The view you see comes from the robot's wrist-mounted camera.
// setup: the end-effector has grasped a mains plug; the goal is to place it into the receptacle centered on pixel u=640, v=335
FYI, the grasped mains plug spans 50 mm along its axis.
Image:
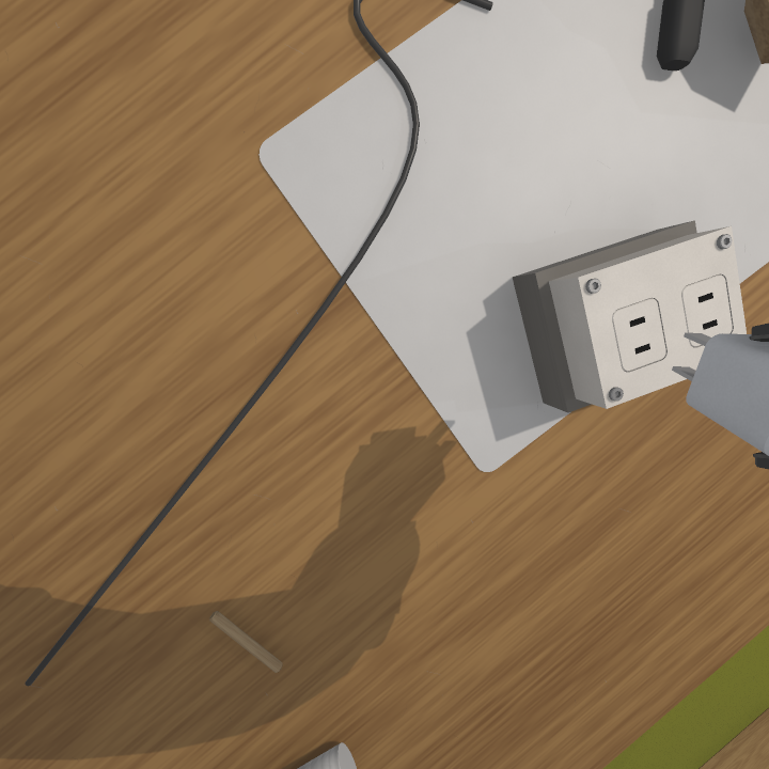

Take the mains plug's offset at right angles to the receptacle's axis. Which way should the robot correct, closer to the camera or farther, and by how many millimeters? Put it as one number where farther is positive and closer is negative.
+12.5 mm
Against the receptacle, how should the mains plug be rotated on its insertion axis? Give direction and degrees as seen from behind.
Anticlockwise 19°
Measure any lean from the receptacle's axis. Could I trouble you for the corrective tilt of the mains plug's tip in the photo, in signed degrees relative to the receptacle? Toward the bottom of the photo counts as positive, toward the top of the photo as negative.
+15°
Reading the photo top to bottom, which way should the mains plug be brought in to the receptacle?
Toward the top
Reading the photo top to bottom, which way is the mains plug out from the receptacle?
Toward the bottom
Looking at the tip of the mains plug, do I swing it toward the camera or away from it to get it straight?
Toward
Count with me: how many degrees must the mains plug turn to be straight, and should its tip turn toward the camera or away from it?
3 degrees, toward the camera.
